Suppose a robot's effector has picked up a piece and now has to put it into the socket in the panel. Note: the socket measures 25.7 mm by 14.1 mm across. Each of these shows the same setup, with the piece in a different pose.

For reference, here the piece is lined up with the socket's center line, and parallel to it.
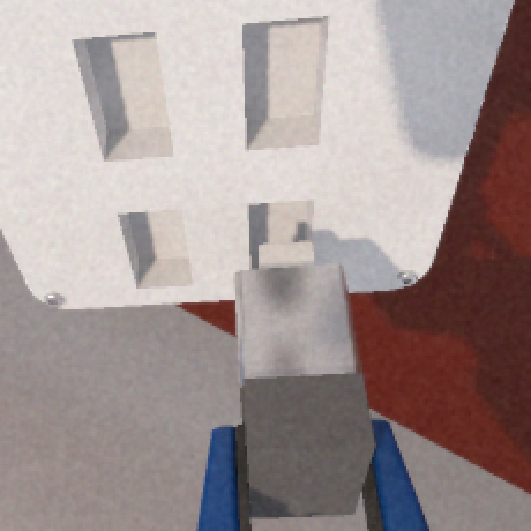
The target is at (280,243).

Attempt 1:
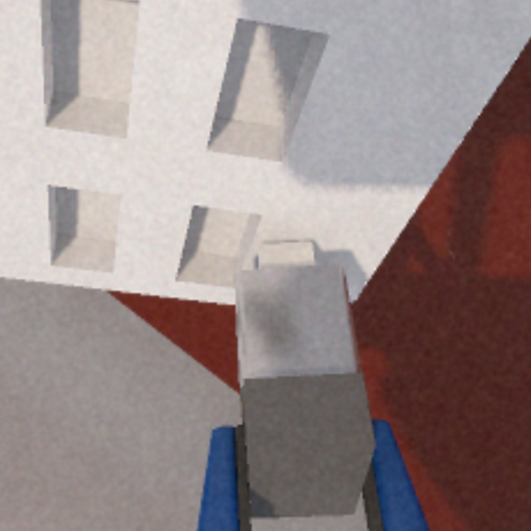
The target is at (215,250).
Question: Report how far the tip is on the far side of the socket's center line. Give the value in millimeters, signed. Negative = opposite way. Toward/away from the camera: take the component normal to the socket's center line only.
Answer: 7
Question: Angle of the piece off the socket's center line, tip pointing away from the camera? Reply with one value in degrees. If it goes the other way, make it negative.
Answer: 3
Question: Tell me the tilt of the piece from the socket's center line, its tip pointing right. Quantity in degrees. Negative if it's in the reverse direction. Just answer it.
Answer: -2
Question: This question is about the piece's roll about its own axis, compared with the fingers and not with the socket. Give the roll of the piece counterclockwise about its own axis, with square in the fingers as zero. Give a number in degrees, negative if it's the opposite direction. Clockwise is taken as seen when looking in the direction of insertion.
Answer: 0
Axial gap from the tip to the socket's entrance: 2 mm

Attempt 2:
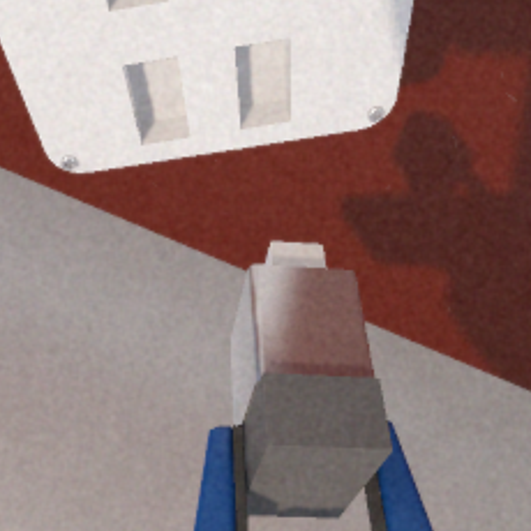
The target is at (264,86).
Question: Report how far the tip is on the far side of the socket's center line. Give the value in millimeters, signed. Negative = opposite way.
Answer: 3
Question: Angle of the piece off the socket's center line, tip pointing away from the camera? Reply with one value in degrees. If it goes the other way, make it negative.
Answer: 4
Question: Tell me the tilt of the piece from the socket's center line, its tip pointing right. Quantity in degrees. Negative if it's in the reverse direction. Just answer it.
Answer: 4
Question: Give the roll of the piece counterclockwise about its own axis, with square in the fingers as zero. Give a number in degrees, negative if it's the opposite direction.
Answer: -11
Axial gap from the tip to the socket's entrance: 59 mm

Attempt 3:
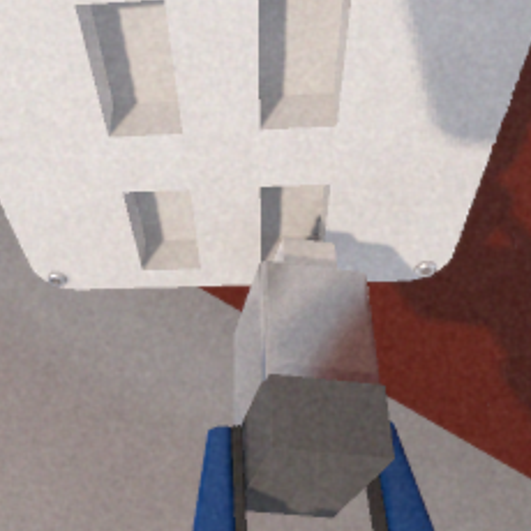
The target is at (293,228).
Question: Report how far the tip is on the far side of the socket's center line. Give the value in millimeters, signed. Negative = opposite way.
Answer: 5
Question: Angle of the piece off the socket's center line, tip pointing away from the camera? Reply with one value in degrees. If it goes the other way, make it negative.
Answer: 0
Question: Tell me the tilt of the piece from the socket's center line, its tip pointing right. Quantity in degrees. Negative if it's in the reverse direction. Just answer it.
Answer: 0
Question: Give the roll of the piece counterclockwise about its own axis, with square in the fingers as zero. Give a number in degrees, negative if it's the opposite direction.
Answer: -13
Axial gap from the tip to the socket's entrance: 8 mm

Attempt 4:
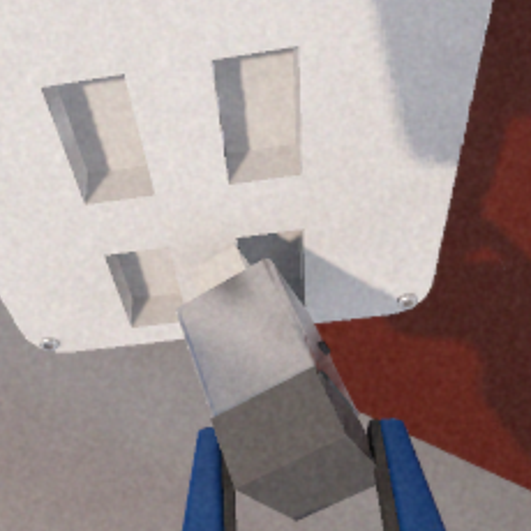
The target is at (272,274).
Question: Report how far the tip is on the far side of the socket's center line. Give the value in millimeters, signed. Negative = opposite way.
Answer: -3
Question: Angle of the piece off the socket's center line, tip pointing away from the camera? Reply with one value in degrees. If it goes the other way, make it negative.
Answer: -5
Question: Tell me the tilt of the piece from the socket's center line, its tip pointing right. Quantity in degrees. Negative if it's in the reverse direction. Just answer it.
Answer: -14
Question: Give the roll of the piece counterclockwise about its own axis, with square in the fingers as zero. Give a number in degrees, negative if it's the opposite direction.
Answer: 22
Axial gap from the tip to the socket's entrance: 3 mm

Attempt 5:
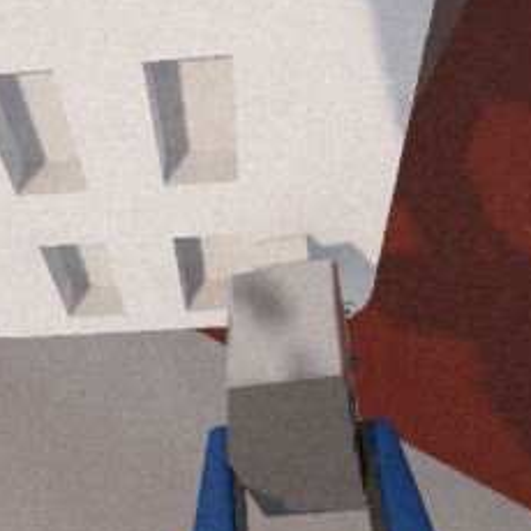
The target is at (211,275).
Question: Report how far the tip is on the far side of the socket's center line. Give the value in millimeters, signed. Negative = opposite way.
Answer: -1
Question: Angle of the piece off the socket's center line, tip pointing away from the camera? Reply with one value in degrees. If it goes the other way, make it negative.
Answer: -2
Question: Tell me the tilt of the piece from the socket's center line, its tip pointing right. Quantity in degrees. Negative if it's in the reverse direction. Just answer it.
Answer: 1
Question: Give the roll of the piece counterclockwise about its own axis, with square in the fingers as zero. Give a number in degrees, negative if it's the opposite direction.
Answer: 11
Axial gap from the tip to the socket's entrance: 1 mm

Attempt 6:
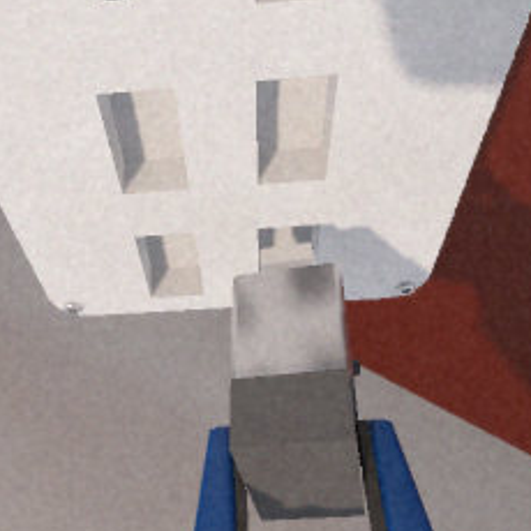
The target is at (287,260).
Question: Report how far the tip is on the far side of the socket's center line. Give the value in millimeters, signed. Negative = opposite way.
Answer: -9
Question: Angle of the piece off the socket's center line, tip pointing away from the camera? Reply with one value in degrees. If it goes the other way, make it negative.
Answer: 7
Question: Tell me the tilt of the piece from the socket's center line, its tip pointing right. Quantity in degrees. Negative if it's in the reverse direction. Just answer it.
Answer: 2
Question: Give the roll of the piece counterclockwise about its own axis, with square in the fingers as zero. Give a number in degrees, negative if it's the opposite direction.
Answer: 9
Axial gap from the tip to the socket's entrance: 12 mm

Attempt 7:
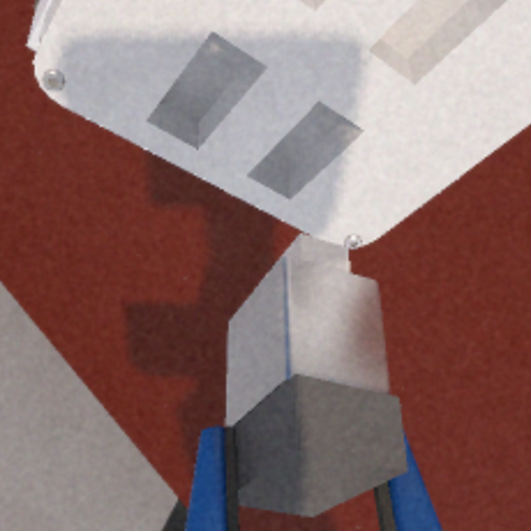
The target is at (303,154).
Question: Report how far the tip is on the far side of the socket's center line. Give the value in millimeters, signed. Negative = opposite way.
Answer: 5
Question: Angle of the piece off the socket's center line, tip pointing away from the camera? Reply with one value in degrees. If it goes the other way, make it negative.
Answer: -3
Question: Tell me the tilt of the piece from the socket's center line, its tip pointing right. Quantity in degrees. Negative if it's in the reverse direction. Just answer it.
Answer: 3
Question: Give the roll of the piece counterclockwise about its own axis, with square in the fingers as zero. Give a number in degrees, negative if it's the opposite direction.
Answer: -26
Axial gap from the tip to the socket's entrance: 30 mm
